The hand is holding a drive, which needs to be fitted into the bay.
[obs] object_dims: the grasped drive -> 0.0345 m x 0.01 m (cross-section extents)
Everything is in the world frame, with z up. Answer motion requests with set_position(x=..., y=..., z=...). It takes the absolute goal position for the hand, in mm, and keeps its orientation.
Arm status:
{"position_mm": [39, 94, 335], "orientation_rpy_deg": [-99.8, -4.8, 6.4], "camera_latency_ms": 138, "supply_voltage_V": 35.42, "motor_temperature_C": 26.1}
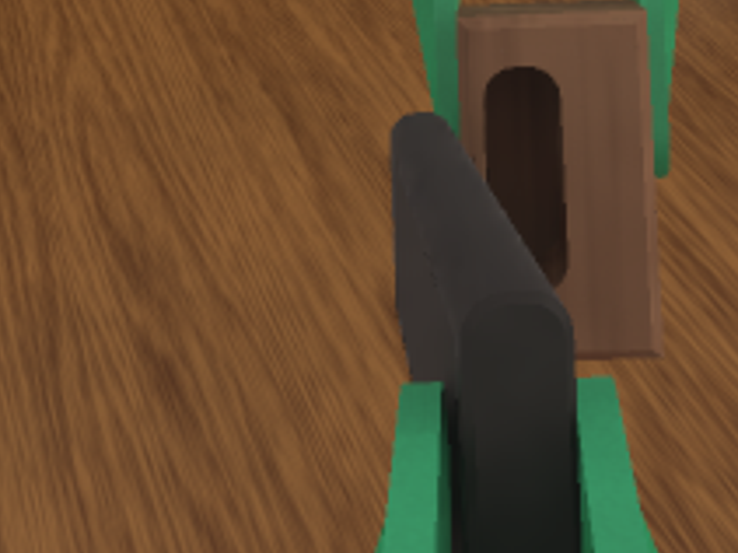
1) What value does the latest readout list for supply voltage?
35.42 V
